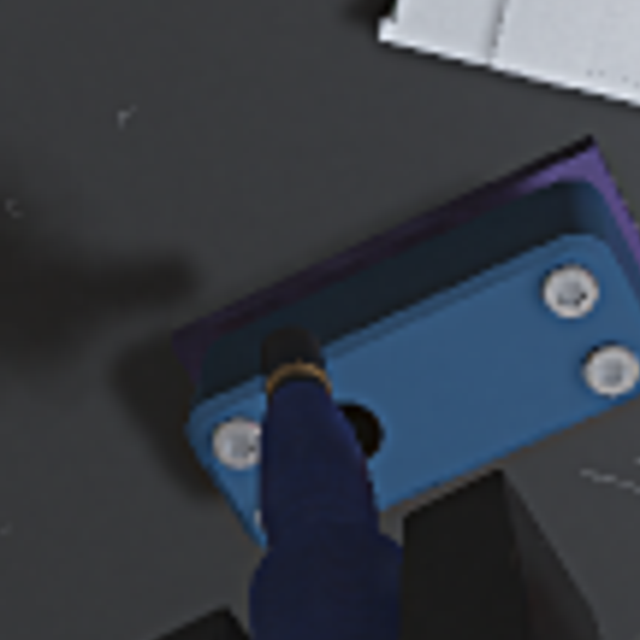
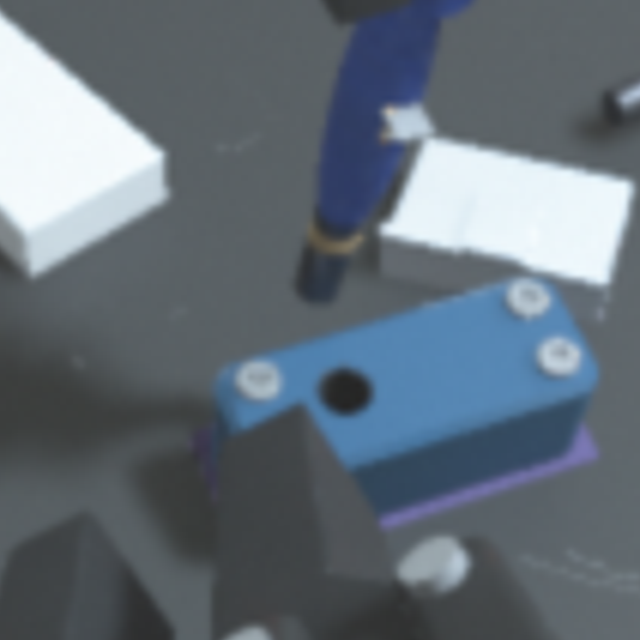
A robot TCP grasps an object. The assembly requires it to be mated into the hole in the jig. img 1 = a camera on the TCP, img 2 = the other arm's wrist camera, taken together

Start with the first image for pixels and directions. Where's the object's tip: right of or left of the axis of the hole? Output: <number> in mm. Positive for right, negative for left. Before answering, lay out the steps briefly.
Tip at x=291, y=353, hole at x=347, y=434
Gap along the axis ≈ 5.7 mm
Pushed straight in, it lands at x=294, y=331
Its miss has a component of 65.2 px left
Scale that way ≈ 9.48 px/mm
Offset = 65.2 / 9.48 = 6.9 mm
Answer: -6.9

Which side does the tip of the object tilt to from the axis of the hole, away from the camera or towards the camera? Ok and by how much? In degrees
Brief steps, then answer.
Tip at x=291, y=353
50 mm back along its center line: x=327, y=559
If it were straight, that would be at x=252, y=592
The difference has a component of 38.6 px towards the camera
At about 10.35 px/mm, that's 38.6 / 10.35 = 3.7 mm
Its tail end leans asin(3.7 / 50) = 4° that way, so its tip points away from the camera
Answer: 4° away

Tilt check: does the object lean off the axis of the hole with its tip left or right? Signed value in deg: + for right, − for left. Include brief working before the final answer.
Tip at x=291, y=353
50 mm back along its center line: x=327, y=559
If it were straight, that would be at x=252, y=592
The difference has a component of 70.3 px right
At about 12.04 px/mm, that's 70.3 / 12.04 = 5.8 mm
Its tail end leans asin(5.8 / 50) = 7° that way, so its tip points left
Answer: -7

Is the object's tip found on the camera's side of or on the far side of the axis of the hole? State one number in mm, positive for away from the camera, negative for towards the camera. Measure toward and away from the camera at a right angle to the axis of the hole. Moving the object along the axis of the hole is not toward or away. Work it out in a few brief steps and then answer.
The first image: tip at x=291, y=353, hole at x=347, y=434
The second image: tip at x=316, y=287, hole at x=344, y=391
Let g be the gap along the axis, d the offset away from the first image's camera, and s the offset to the right in the first image
s ≈ -6.9 mm
In the first image it looks -7.8 mm out along the axis: 0.44 g + 0.9 d + 0.03 s = -7.8
In the second image it looks 13.1 mm out along the axis: 0.53 g - 0.84 d - 0.09 s = 13.1
Solving: g = 5.7 mm, d = -11.2 mm
Answer: -11.2
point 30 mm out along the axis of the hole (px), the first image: x=333, y=569
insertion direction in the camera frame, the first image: [-0.03, -0.45, 0.89]
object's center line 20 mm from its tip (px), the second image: x=346, y=191
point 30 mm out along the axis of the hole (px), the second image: x=363, y=258
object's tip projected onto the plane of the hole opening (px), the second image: x=313, y=312

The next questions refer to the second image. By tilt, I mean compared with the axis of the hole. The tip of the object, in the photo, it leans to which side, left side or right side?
left

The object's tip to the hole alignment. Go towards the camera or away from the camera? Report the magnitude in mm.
12.0 mm towards

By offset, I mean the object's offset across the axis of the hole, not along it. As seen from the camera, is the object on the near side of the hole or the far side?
far
